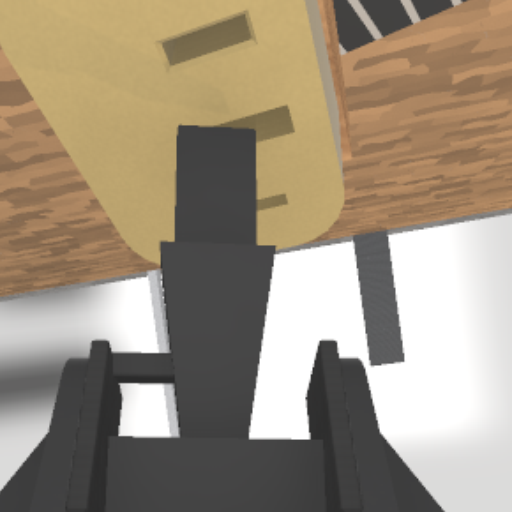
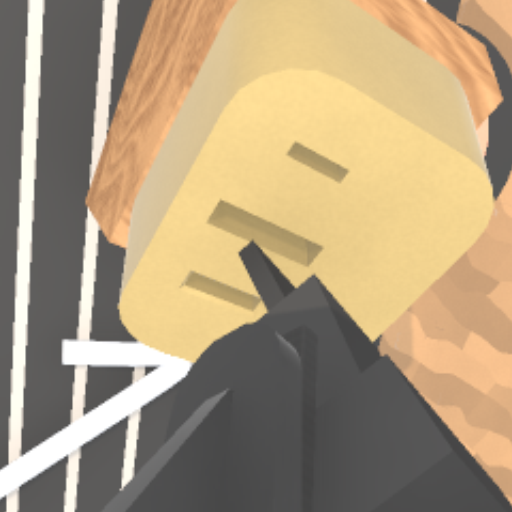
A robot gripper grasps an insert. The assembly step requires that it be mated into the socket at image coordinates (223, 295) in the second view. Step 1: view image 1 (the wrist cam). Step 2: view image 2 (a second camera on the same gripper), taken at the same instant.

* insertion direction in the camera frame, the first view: [0.08, -0.84, 0.54]
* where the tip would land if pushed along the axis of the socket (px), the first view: [217, 118]
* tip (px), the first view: [216, 132]
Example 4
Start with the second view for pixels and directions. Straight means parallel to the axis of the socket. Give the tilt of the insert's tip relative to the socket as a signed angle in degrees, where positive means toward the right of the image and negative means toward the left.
-13°
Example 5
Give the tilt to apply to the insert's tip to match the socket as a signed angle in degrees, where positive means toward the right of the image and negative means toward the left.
+13°
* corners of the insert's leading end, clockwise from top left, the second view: [238, 252], [252, 240], [297, 289], [284, 300]
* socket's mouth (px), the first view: [205, 43]
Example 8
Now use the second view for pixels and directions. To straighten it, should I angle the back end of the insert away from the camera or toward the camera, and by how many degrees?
Away from the camera, 18 degrees
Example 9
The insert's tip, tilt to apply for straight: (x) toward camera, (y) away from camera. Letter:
x
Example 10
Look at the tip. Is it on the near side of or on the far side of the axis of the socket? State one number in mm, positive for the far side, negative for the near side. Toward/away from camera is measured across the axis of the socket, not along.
-9
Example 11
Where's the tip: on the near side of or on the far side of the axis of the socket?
near side
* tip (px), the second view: [269, 271]
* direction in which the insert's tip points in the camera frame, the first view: [0.01, -0.98, 0.20]
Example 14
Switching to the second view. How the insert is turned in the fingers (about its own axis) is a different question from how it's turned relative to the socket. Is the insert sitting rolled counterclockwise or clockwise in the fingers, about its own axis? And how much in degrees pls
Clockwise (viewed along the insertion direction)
clockwise, 4 degrees
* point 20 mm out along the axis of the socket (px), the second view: [221, 393]
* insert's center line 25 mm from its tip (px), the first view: [214, 287]
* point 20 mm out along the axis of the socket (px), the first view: [191, 128]
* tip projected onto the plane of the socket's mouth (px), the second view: [268, 255]
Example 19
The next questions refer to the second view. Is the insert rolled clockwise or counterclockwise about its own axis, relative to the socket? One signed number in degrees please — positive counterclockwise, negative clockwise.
-25
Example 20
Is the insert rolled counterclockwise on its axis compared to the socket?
no
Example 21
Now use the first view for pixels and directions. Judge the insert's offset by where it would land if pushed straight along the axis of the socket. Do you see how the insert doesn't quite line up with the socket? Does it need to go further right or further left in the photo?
It needs to go further left.
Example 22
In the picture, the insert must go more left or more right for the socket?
More left
